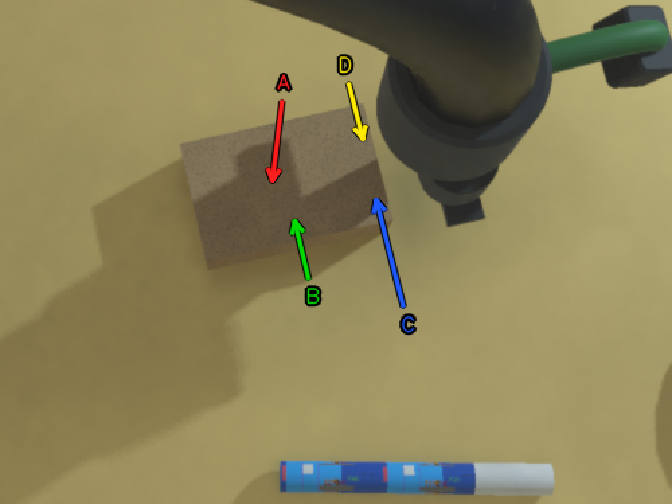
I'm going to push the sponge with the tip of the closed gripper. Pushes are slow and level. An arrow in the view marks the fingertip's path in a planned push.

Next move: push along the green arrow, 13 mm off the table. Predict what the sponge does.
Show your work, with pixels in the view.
The push goes from (308, 278) to (294, 221).
In the view, it goes mostly up.
The center of mass is at (285, 187).
The push's line passes through the center of mass.
Pushing up, through the center of mass, slides it with almost no turn.
Answer: It slides along with almost no turn.
